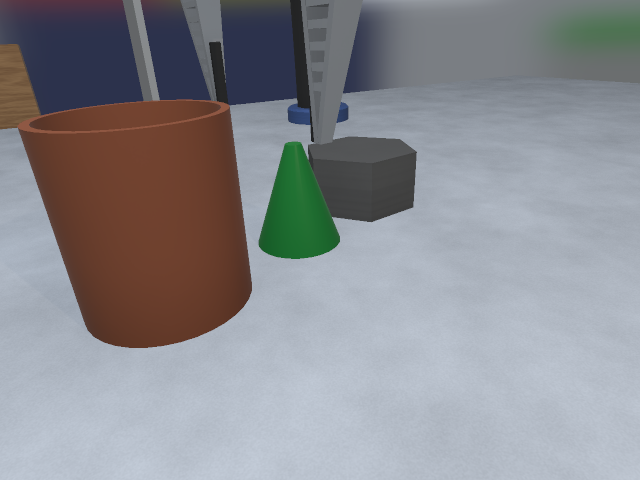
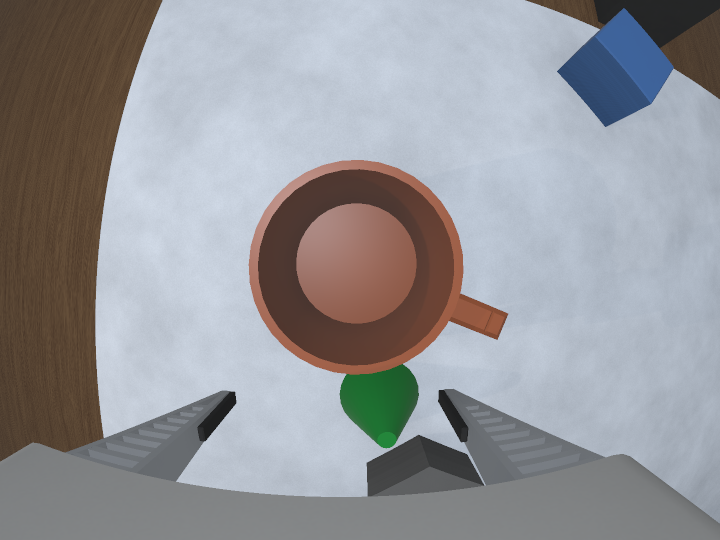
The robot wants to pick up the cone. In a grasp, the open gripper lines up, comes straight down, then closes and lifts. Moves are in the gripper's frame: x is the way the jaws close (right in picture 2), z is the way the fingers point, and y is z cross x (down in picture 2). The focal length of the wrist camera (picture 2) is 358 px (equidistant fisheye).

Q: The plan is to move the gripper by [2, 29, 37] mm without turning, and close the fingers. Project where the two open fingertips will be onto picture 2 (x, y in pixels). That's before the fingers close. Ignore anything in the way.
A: [267, 420] and [425, 418]

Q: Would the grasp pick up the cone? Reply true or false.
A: true
